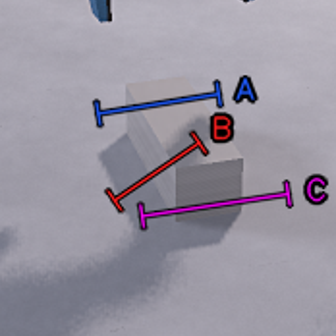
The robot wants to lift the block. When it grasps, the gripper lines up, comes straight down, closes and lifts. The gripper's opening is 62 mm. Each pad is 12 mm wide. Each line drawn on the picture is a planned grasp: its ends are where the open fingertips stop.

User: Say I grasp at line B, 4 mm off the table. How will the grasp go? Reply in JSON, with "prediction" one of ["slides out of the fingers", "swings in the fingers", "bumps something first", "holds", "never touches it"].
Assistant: {"prediction": "bumps something first"}
